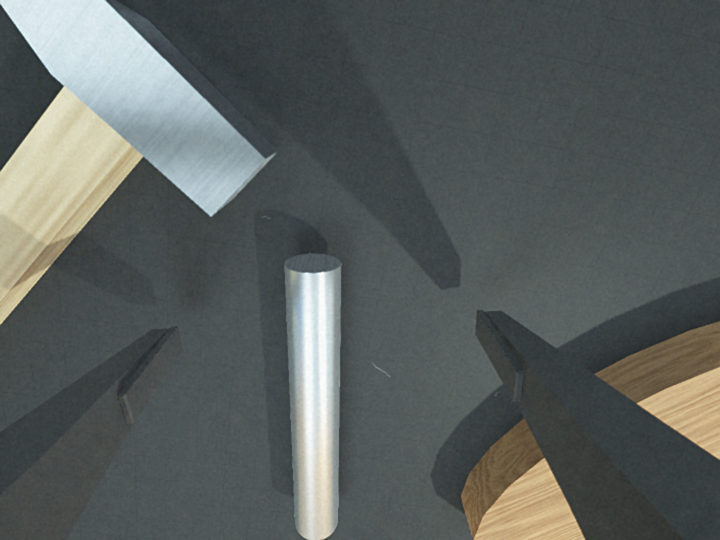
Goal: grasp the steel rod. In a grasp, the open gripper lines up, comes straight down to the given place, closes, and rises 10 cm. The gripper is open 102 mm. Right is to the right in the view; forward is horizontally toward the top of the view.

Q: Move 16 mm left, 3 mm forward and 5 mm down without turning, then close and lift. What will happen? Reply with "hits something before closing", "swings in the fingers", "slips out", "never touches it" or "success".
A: success

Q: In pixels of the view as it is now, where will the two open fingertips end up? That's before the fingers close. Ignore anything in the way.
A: [139, 323] and [428, 307]

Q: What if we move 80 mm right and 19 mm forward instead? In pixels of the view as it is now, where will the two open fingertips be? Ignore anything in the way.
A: [413, 284] and [715, 268]

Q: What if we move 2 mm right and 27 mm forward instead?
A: [173, 263] and [490, 247]
